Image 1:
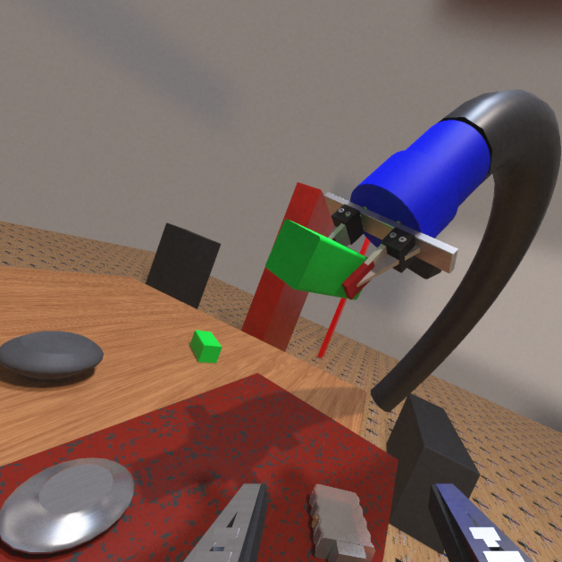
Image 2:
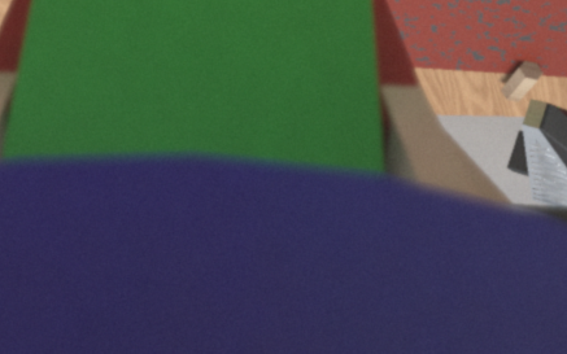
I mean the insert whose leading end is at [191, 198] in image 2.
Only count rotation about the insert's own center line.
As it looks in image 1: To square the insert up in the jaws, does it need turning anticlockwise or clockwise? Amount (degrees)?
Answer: clockwise, 2°
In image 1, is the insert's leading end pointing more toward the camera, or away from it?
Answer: toward
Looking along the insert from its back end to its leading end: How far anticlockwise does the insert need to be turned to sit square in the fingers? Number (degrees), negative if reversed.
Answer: 2
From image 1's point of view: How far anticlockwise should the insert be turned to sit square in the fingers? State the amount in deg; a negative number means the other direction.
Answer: -2
